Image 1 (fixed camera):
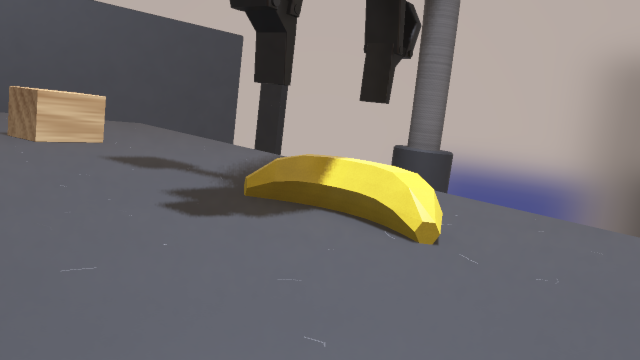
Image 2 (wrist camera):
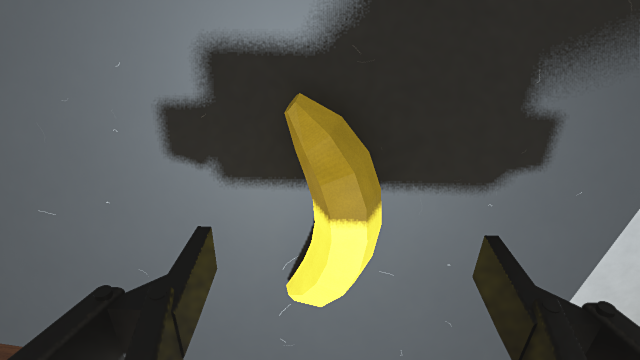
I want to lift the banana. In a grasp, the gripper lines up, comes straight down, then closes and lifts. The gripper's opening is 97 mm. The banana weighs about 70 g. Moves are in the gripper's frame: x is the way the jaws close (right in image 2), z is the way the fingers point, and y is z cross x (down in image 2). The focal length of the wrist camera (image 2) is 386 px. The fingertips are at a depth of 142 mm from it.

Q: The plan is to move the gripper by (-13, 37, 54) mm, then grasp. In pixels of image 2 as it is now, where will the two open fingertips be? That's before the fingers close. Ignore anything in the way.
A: (223, 237) and (403, 243)

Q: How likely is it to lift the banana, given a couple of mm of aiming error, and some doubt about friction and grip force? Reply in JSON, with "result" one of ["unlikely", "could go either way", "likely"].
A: {"result": "likely"}

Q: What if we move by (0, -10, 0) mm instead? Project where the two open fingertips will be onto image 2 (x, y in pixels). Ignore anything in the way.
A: (211, 226) and (484, 235)

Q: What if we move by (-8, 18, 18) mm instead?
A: (212, 254) and (437, 261)
